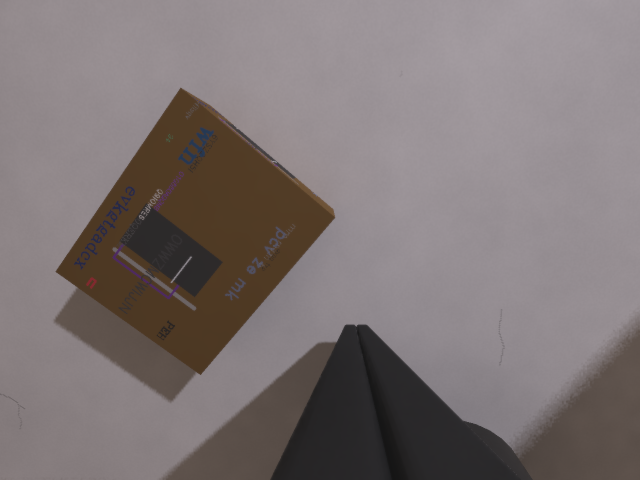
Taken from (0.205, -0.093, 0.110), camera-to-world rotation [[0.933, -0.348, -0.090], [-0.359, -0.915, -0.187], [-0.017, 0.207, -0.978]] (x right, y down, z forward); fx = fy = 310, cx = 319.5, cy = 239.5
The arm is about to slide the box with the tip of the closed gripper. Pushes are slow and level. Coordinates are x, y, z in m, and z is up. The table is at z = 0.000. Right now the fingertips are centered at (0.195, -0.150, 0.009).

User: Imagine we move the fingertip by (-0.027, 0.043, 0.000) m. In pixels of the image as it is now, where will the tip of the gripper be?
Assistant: (237, 257)

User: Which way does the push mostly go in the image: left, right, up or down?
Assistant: left

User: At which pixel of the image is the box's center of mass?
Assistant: (205, 237)

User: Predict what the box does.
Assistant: It slides along with almost no turn.
